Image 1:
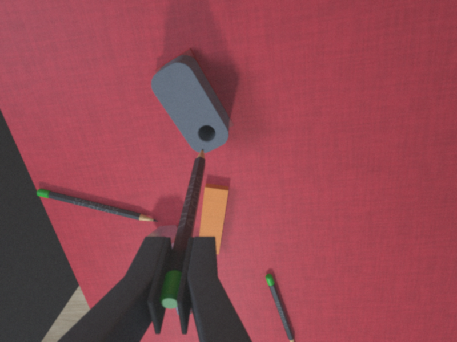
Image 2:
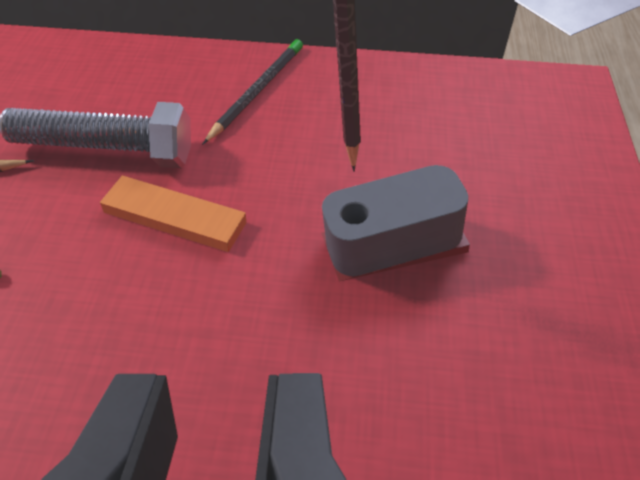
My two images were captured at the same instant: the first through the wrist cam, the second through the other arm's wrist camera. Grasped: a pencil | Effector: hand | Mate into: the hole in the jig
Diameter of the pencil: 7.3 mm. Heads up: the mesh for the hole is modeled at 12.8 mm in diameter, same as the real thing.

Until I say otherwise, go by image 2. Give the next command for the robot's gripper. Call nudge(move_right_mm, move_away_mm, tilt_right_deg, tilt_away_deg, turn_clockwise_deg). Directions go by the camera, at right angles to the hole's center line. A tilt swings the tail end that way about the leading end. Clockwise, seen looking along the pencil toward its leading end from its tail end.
nudge(-0.7, -0.1, 0, 0, 0)
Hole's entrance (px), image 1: (206, 133)
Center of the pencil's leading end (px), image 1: (202, 149)
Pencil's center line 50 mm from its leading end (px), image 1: (193, 192)
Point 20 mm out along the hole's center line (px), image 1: (204, 145)
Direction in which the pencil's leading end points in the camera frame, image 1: [0.02, -0.50, 0.86]
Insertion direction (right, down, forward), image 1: [0.02, -0.50, 0.87]
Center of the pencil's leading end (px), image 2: (353, 171)
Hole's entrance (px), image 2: (354, 213)
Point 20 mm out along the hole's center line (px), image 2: (352, 183)
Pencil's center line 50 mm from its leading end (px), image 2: (348, 74)
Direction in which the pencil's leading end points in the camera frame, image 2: [0.09, 0.61, 0.79]
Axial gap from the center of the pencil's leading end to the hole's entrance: 0.0274 m
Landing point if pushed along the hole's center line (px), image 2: (356, 212)
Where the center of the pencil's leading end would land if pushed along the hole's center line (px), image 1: (206, 132)
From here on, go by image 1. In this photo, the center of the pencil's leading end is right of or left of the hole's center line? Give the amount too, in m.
Left, 0.0005 m
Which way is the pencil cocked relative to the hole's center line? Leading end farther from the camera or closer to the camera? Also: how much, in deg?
0 degrees
